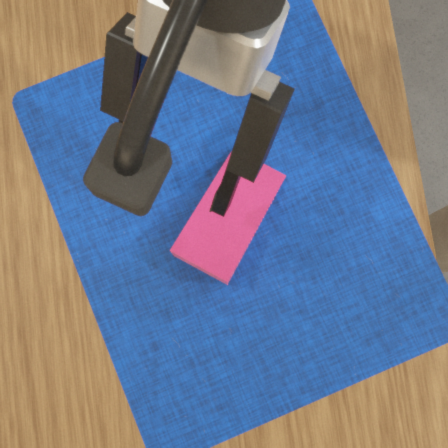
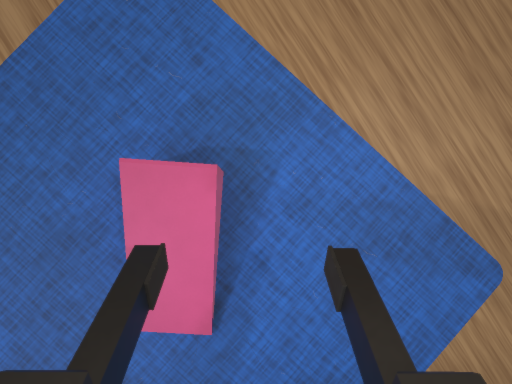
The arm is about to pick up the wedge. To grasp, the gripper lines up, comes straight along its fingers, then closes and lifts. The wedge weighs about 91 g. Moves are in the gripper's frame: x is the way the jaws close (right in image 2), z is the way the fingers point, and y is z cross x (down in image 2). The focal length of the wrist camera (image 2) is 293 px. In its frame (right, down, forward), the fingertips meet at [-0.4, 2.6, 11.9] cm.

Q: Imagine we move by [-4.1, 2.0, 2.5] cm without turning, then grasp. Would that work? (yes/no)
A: no

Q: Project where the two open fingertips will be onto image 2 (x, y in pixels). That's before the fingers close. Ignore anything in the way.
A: [102, 250] and [228, 252]
